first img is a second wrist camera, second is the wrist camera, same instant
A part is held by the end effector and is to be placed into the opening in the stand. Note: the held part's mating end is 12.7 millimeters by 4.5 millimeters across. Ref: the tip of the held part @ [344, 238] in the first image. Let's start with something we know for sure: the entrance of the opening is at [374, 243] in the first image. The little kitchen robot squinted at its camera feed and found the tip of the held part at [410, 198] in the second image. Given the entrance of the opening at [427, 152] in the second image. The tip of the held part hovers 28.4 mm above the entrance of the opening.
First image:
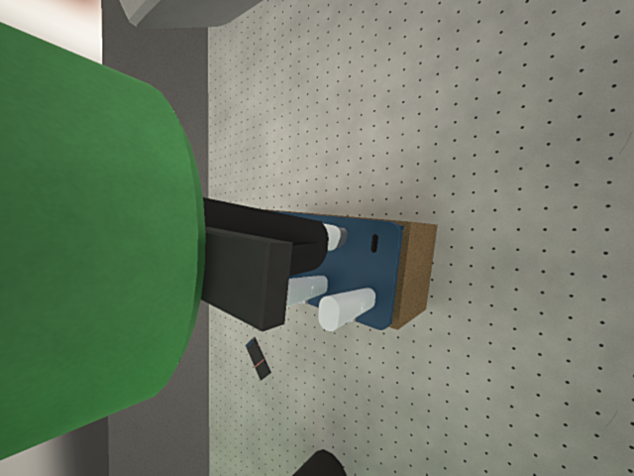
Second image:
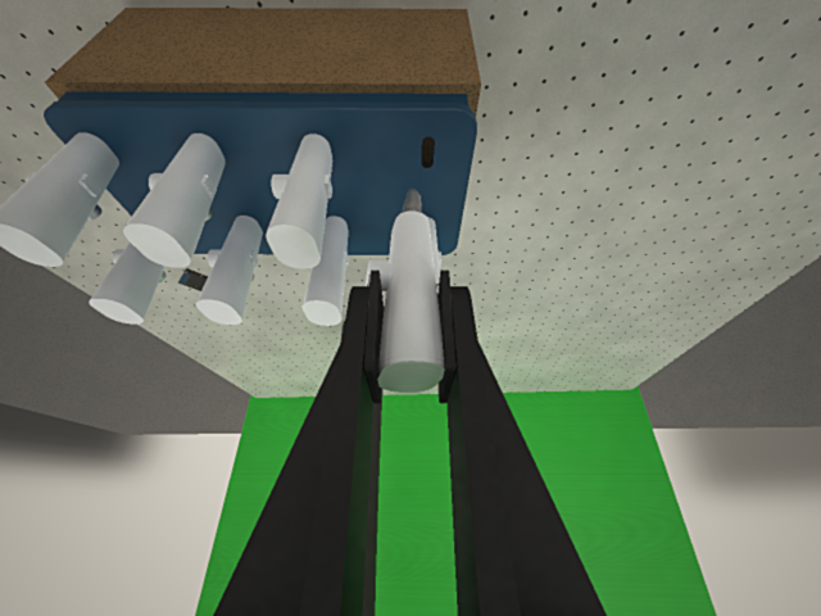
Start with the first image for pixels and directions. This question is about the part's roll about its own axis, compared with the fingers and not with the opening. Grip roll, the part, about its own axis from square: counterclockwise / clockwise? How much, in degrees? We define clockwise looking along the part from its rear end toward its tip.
15 deg clockwise
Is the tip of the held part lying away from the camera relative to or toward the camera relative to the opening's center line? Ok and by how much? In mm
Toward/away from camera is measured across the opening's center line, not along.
5.7 mm away
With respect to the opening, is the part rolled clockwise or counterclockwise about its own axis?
Clockwise
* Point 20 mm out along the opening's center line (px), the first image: [359, 244]
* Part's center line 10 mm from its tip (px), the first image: [335, 237]
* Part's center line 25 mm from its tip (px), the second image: [410, 257]
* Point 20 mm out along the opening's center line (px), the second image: [428, 189]
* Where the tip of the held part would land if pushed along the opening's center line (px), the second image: [410, 144]
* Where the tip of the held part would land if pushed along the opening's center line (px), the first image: [366, 237]
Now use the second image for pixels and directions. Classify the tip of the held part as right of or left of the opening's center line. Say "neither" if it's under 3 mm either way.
Left
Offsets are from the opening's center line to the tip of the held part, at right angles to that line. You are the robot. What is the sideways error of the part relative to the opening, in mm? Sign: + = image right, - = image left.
-6.2 mm
